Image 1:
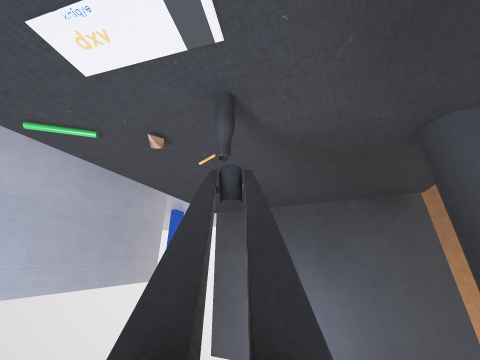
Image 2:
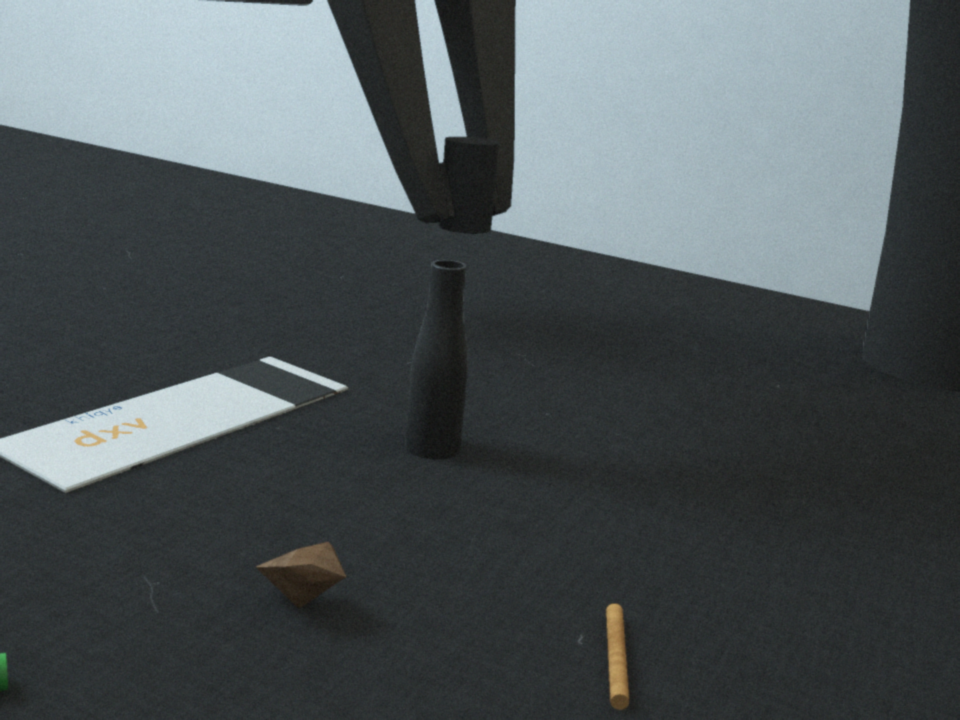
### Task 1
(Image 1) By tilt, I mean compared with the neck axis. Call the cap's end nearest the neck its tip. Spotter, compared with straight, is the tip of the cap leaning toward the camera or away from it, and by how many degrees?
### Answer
Away from the camera, 2°
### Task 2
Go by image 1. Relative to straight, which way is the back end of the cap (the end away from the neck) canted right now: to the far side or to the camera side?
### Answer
Camera side
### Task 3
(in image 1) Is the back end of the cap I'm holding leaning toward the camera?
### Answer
Yes.
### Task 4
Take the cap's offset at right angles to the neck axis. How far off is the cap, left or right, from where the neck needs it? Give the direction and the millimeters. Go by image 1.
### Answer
6.7 mm right
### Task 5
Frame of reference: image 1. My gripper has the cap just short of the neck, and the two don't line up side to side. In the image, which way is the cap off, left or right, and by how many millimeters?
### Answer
Right, 6.7 mm
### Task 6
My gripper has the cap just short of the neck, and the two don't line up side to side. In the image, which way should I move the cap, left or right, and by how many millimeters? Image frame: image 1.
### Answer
Left, 6.7 mm
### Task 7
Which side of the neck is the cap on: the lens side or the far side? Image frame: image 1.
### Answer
the lens side
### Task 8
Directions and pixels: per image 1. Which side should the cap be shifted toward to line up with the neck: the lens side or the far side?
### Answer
the far side
